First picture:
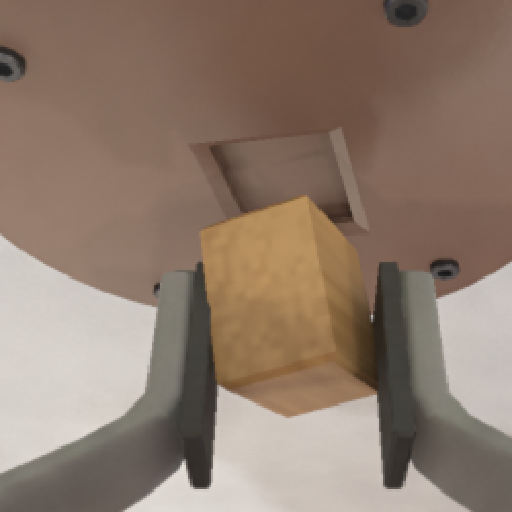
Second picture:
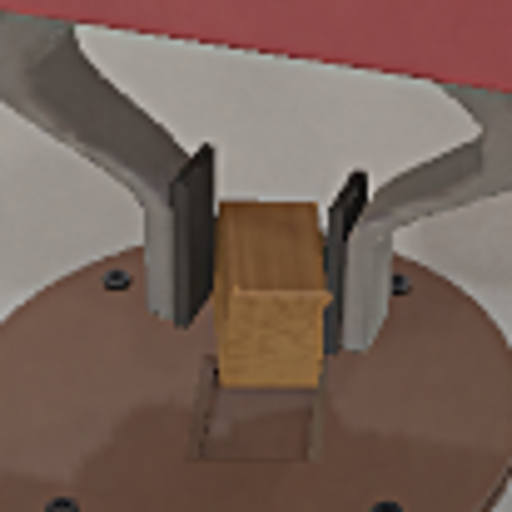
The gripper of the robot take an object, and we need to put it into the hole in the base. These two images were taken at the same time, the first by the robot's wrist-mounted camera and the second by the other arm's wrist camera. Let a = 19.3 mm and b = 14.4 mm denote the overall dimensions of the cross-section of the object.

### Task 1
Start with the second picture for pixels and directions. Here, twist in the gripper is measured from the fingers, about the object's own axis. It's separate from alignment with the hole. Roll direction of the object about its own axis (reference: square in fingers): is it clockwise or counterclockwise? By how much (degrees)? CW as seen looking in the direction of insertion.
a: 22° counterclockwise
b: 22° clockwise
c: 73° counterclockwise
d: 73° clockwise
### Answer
a

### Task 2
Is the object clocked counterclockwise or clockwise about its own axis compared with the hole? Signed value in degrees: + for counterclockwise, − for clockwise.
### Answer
10

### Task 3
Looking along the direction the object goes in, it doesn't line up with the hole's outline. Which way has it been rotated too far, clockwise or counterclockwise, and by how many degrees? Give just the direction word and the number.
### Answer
counterclockwise 10
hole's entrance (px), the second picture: (259, 407)

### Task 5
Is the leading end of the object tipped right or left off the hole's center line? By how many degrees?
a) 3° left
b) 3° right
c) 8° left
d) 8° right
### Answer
c
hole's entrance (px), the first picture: (285, 192)
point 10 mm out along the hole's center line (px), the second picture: (255, 357)
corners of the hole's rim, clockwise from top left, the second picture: (213, 363), (316, 364), (308, 454), (199, 452)
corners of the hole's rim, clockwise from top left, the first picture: (207, 152), (328, 138), (355, 227), (249, 237)
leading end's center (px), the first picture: (282, 236)
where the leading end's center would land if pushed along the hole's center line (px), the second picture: (266, 391)
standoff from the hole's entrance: 10 mm
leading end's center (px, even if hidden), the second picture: (262, 342)

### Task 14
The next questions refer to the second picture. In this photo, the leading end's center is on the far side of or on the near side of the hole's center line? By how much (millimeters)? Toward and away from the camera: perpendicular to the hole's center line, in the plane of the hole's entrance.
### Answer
far side, 4 mm

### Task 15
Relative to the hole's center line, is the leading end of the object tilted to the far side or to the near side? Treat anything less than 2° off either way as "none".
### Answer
far side

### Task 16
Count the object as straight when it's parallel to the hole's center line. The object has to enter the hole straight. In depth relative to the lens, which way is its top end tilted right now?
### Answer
Toward the lens
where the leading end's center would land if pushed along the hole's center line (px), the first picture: (285, 175)

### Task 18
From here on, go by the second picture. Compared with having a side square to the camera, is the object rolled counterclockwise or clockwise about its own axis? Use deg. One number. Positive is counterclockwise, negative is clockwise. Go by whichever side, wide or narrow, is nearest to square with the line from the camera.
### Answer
11

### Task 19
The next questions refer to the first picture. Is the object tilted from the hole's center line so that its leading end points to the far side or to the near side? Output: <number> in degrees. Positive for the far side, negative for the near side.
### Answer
-6

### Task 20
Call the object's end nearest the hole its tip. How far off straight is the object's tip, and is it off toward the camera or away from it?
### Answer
6°, toward the camera
